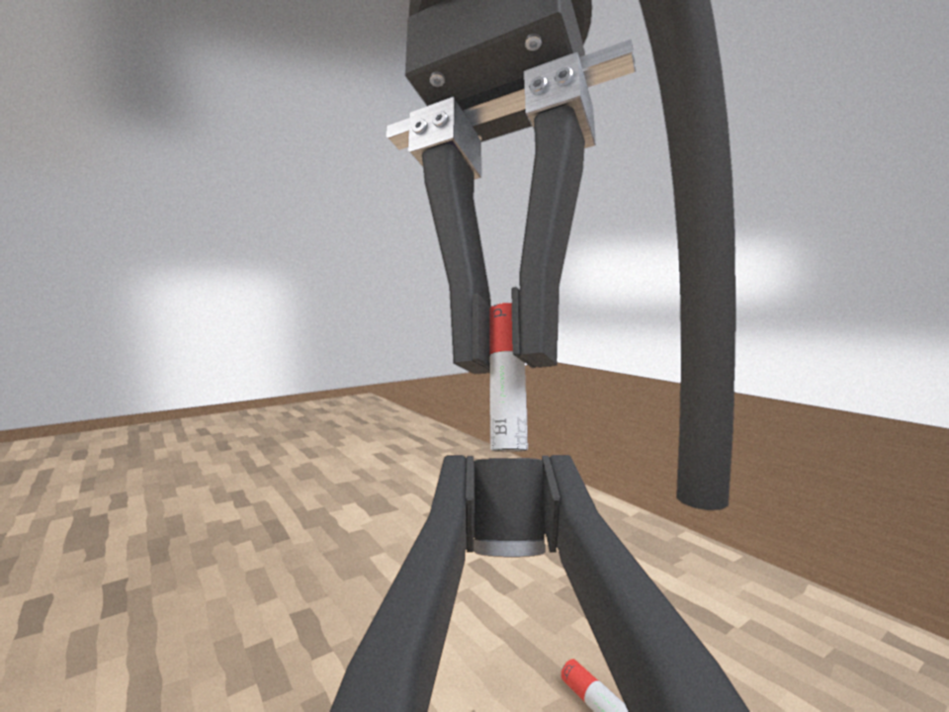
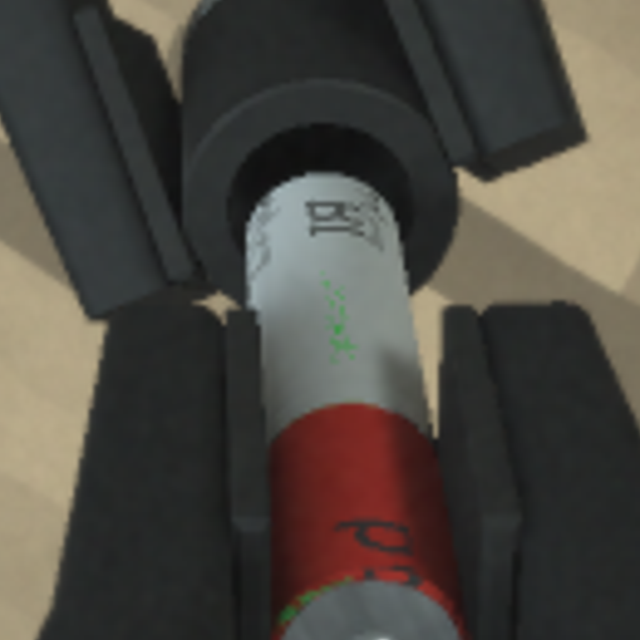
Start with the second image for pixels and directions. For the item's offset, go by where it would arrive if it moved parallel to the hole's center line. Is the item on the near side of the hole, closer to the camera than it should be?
No
